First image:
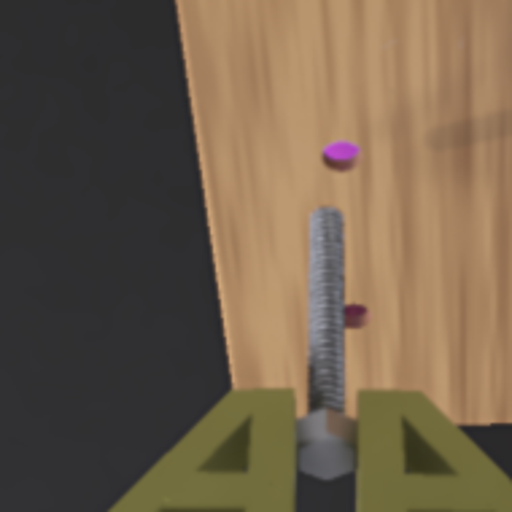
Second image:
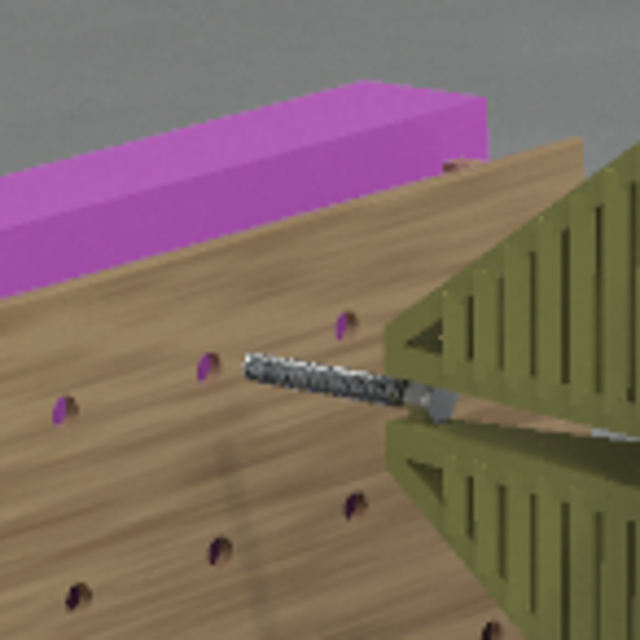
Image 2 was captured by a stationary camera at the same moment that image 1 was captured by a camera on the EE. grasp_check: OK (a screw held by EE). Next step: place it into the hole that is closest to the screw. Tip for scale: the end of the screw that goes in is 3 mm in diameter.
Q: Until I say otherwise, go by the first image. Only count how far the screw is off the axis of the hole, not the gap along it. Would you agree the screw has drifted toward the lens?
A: No
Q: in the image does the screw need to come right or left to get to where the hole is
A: right
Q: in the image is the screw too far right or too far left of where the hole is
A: too far left
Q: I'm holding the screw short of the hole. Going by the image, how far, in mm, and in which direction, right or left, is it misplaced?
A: 1.4 mm, left
